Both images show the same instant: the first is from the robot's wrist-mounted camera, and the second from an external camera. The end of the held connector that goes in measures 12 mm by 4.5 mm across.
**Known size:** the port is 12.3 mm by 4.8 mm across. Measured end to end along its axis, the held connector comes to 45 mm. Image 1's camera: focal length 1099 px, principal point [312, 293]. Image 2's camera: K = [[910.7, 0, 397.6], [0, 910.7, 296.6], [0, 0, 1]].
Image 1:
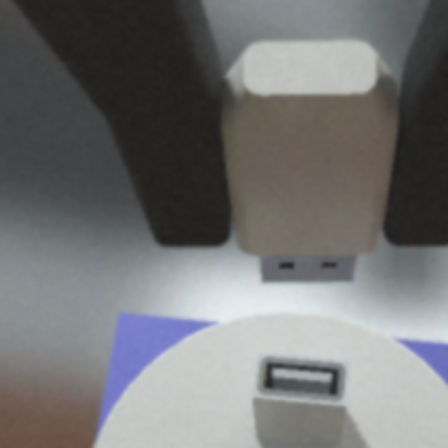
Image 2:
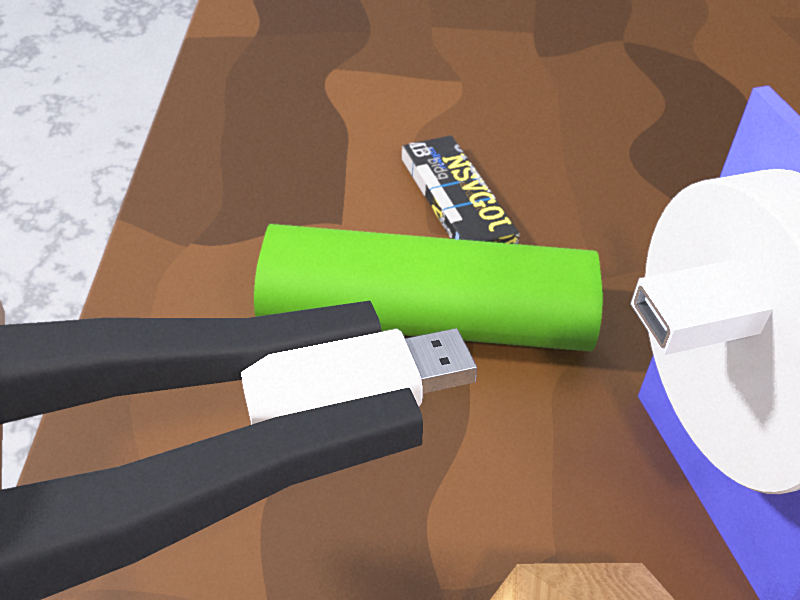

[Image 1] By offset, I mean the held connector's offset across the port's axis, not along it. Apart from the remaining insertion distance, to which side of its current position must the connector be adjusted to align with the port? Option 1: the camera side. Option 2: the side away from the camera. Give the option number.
1
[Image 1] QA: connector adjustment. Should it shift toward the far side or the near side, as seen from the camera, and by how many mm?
Near side, 1 mm
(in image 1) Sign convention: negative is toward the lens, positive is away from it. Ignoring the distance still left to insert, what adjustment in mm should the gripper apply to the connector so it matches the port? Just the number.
-1
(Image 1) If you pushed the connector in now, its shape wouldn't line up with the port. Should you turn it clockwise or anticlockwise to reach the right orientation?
Turn it clockwise.
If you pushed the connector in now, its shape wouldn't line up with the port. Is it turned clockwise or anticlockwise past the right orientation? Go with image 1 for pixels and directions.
It's turned anticlockwise past it.
